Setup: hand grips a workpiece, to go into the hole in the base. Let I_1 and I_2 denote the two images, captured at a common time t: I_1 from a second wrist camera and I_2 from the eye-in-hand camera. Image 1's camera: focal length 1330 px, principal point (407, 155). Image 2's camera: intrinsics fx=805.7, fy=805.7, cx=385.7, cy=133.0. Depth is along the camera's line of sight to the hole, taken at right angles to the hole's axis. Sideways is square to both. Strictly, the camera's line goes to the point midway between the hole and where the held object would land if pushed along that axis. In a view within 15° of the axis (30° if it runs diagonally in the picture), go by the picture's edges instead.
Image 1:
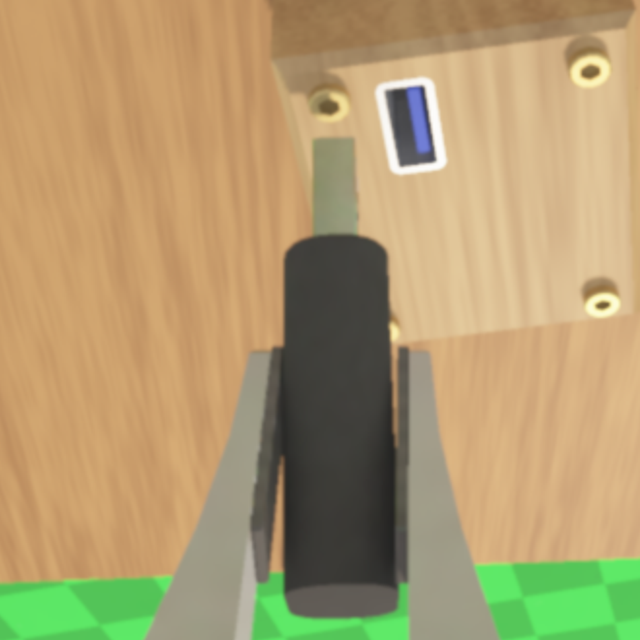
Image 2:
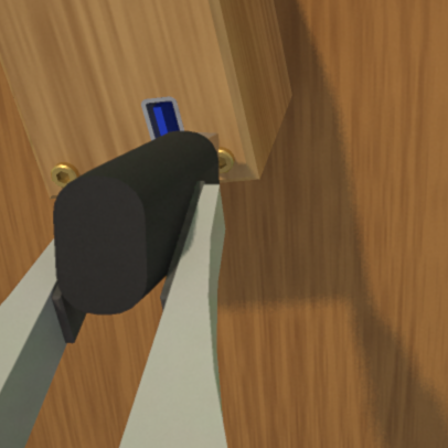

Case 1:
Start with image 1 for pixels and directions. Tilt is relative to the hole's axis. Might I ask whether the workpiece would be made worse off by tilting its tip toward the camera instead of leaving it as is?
Yes
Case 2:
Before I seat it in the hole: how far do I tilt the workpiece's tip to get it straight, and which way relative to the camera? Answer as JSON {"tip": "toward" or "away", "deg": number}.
{"tip": "away", "deg": 17.5}
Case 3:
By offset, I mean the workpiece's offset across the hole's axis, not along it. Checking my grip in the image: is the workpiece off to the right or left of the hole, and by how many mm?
Left, 8 mm
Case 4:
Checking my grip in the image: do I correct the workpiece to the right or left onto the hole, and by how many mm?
Right, 8 mm
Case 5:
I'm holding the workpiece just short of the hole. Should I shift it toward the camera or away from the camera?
I should shift it away from the camera.
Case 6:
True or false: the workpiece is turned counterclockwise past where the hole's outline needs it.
False
